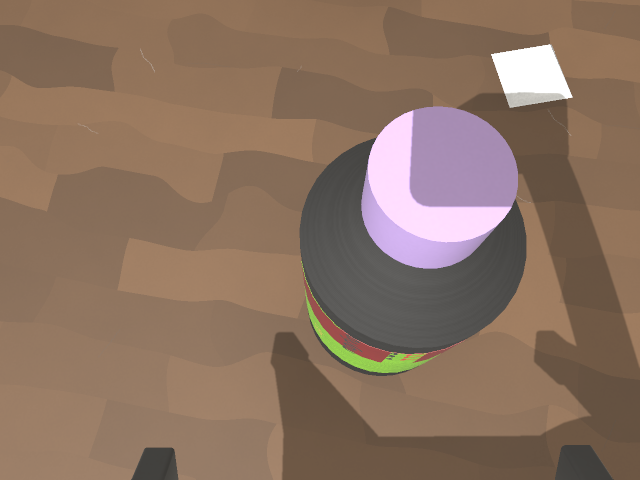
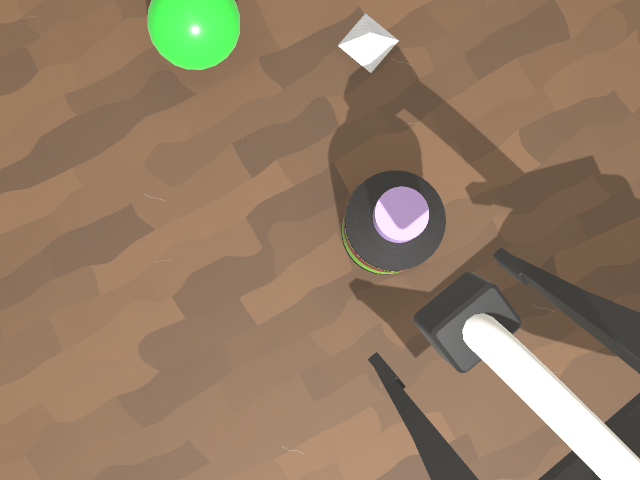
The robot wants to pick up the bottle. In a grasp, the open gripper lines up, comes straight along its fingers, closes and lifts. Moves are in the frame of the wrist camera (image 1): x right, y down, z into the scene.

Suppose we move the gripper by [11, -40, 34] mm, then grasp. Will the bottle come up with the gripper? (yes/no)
yes

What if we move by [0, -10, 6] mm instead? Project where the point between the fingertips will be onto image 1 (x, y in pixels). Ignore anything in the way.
[364, 408]

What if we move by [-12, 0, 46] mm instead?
[314, 400]

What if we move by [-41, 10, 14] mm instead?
[198, 479]

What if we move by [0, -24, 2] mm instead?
[366, 353]
